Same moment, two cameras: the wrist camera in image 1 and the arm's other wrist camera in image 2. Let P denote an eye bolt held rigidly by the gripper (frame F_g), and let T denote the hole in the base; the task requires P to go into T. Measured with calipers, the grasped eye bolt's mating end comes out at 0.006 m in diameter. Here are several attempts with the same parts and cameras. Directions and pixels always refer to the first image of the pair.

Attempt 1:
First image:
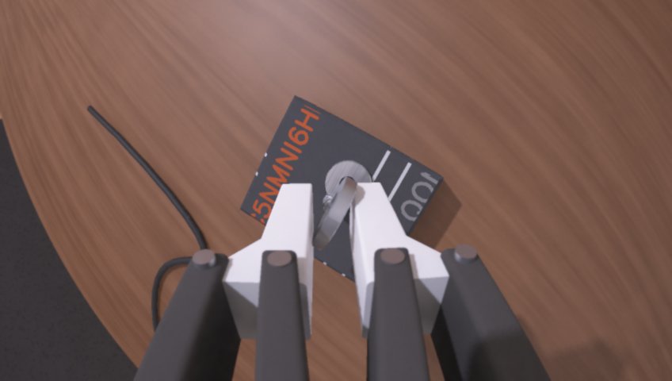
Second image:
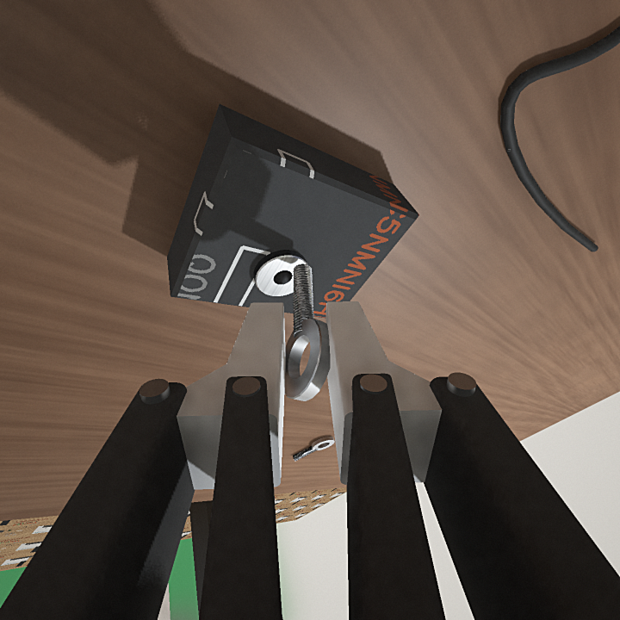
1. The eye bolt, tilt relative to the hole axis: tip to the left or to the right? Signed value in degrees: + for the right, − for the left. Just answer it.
-15
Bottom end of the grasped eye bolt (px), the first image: [331, 200]
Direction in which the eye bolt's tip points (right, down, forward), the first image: [-0.03, -0.08, 1.00]

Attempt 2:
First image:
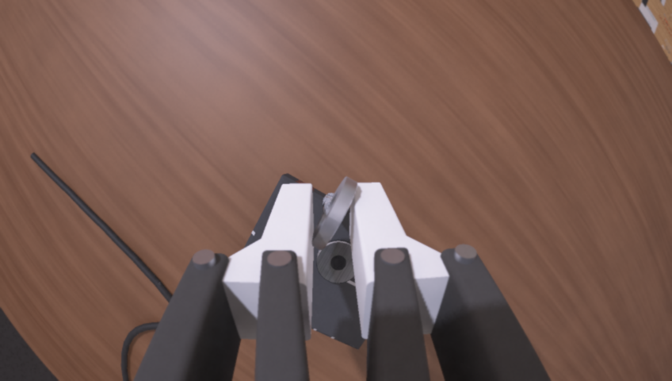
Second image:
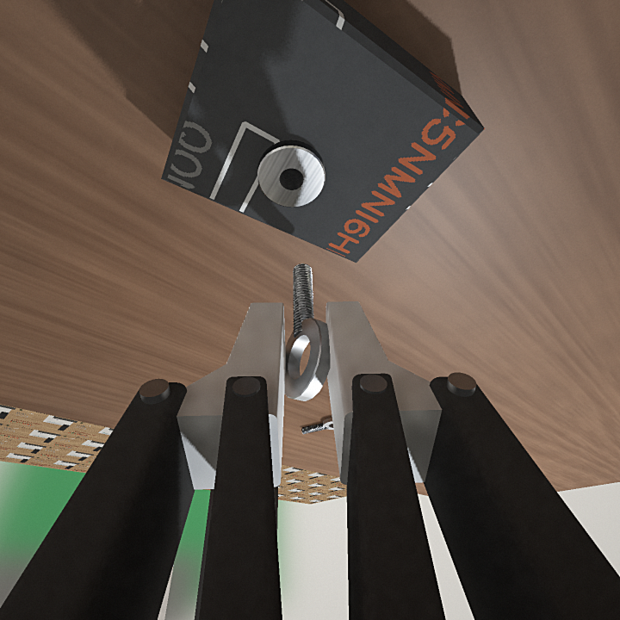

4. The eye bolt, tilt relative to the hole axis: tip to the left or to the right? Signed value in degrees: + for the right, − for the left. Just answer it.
0
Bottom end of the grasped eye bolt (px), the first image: [331, 200]
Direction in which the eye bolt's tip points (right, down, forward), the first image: [-0.03, -0.08, 1.00]

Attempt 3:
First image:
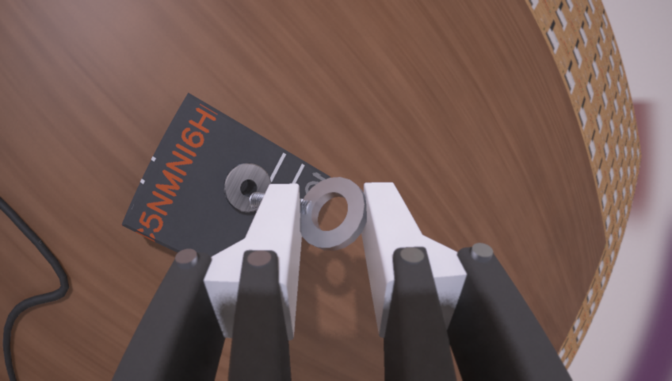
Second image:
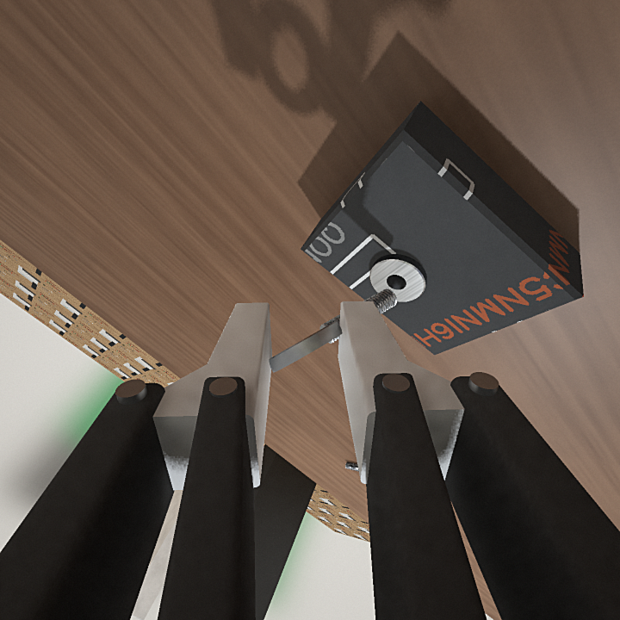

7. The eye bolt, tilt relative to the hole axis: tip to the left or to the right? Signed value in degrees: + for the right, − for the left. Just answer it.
-30
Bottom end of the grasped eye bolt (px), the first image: [255, 200]
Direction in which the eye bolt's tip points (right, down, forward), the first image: [-0.84, -0.10, 0.54]

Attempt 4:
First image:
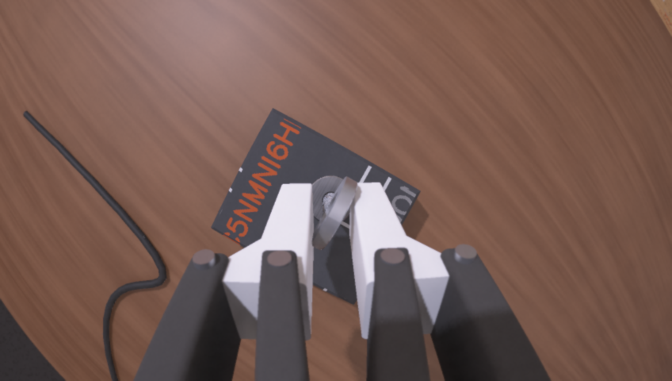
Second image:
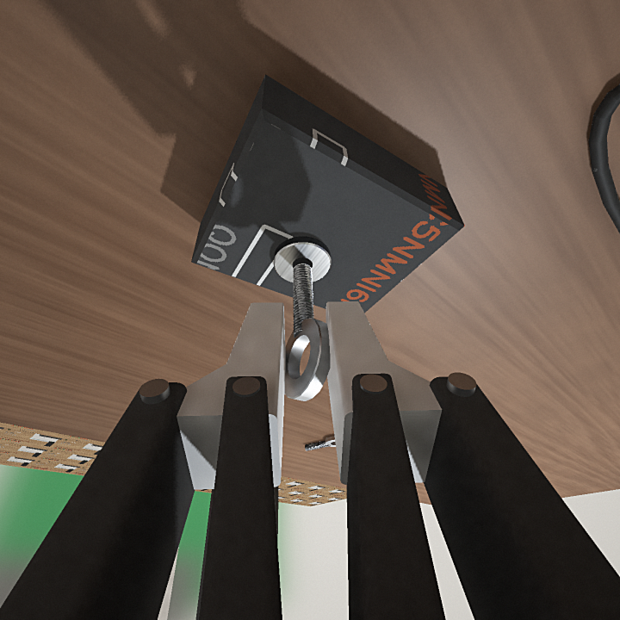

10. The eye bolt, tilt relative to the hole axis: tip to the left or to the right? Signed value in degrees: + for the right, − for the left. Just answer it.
0
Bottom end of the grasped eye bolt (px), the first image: [331, 200]
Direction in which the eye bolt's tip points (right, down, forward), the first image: [-0.03, -0.08, 1.00]

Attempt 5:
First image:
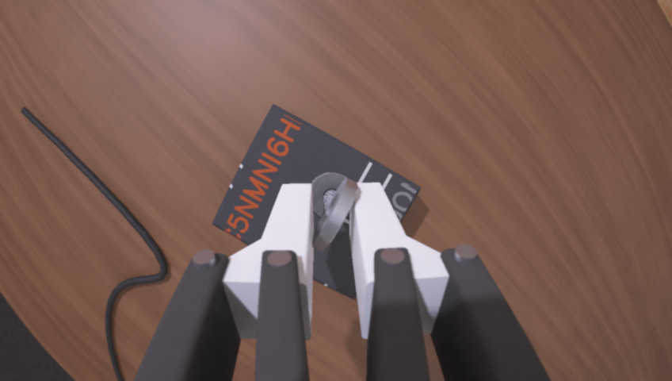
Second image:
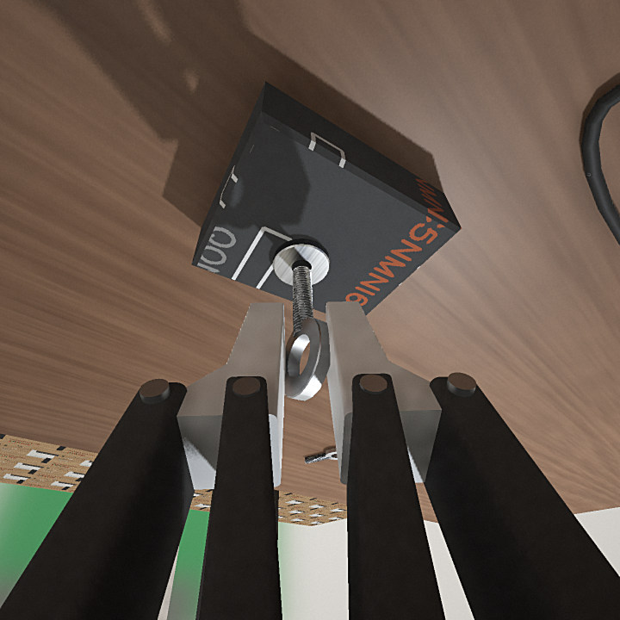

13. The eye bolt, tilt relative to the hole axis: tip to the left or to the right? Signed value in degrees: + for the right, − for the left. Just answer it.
0
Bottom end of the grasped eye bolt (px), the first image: [331, 197]
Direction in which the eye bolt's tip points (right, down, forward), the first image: [-0.03, -0.12, 0.99]
